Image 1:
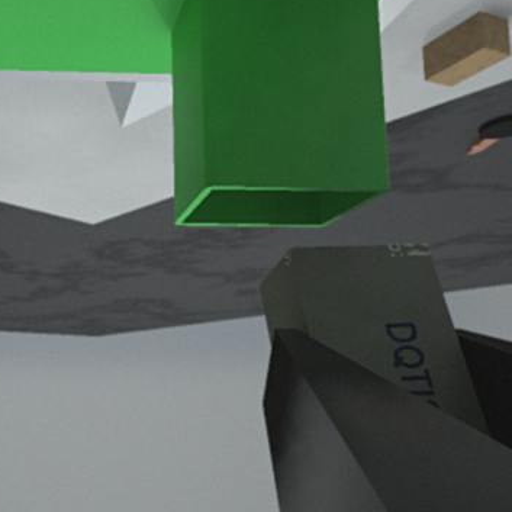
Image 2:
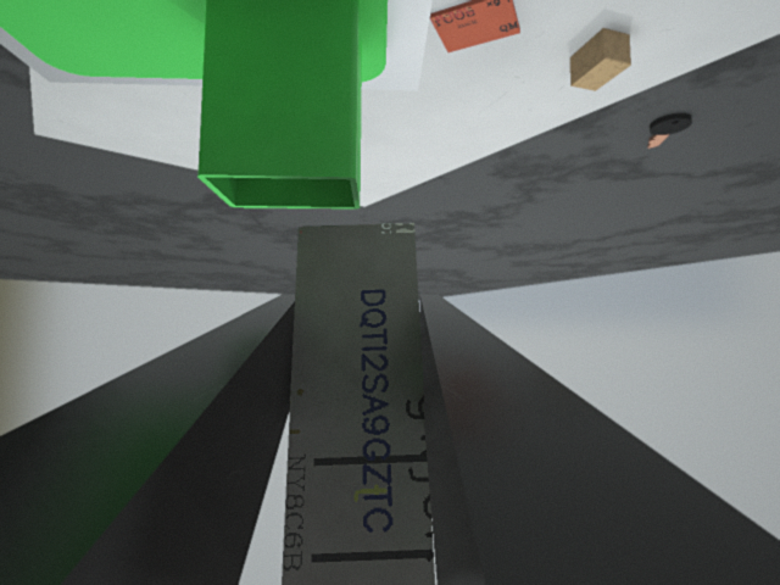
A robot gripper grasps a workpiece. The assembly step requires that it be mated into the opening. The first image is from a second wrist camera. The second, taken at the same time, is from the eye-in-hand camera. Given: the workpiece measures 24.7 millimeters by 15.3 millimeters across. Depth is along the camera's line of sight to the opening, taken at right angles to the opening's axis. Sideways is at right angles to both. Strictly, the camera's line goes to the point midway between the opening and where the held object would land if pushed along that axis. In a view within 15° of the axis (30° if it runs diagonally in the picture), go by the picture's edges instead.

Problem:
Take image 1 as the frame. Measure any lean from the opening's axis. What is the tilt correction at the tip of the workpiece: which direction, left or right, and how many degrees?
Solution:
Right, 8.7°
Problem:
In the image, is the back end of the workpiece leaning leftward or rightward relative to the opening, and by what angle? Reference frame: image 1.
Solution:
Rightward, 8.7°
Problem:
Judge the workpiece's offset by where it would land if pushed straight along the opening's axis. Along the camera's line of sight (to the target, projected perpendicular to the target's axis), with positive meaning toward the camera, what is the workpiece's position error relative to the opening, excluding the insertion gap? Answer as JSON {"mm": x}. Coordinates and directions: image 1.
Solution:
{"mm": -12.8}
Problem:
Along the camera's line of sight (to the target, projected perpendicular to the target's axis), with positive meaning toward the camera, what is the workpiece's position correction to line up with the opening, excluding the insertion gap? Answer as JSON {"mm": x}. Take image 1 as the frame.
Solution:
{"mm": 12.8}
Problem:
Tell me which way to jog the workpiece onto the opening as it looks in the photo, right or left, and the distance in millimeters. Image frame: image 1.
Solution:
Left, 10.5 millimeters
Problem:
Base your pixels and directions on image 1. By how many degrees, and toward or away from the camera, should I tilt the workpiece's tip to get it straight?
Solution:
13.0 degrees, toward the camera.
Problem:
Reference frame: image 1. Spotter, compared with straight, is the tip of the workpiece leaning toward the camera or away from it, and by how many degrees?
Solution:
Away from the camera, 13.0°
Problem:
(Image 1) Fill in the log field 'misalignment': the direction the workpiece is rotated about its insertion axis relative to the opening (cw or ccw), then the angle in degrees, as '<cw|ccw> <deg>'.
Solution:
ccw 2.0
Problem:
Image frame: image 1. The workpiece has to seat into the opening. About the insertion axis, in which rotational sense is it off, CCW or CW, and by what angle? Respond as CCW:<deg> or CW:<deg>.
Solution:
CCW:2.0
